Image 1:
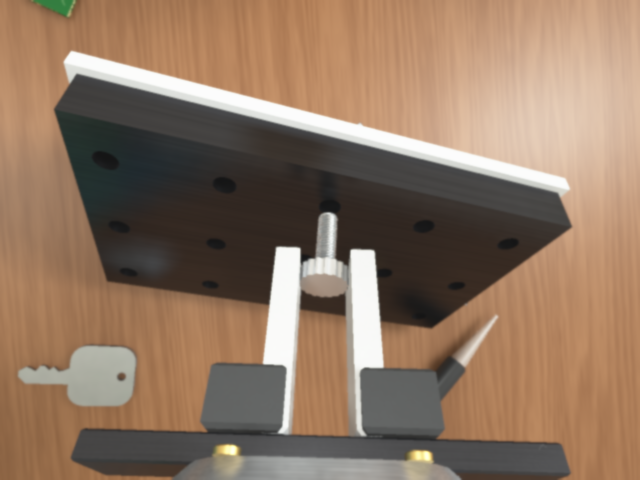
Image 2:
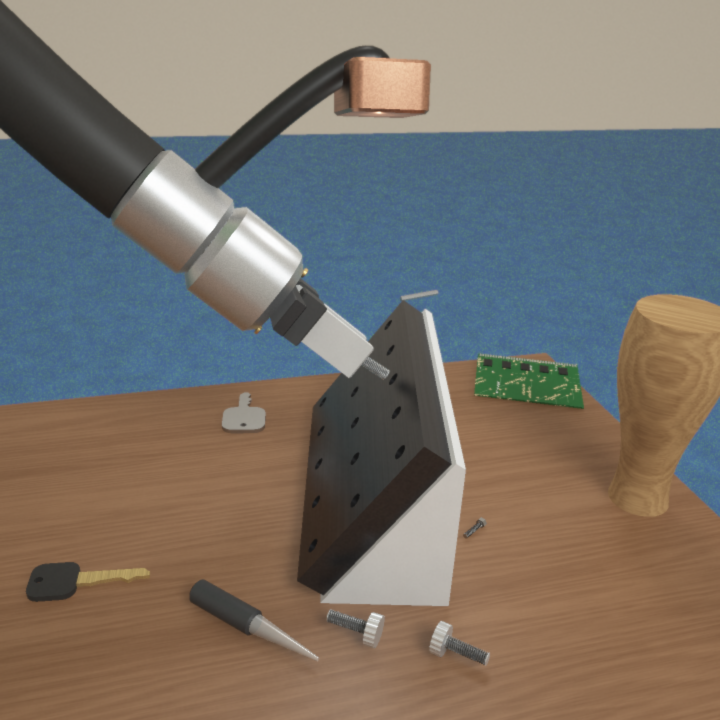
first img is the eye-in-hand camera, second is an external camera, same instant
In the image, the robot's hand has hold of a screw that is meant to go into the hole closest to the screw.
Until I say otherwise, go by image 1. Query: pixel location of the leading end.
[328, 218]
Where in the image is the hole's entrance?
[329, 207]
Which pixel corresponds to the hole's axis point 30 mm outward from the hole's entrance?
[328, 289]
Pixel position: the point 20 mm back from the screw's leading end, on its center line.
[324, 272]
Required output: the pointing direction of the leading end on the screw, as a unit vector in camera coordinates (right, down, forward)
[0.07, -0.82, 0.57]
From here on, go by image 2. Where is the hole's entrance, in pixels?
[393, 379]
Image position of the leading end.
[386, 375]
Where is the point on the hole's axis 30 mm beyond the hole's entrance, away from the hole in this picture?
[347, 348]
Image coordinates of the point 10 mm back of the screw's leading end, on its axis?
[370, 364]
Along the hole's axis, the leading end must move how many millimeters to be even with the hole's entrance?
4.3 mm
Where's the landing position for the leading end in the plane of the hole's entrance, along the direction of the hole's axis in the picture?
[392, 379]
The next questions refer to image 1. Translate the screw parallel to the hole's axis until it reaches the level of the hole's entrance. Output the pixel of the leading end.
[328, 207]
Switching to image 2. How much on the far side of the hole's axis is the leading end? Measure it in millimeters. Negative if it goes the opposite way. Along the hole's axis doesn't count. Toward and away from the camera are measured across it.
0.5
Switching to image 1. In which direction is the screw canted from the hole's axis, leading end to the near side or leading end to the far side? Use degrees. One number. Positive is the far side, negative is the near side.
0
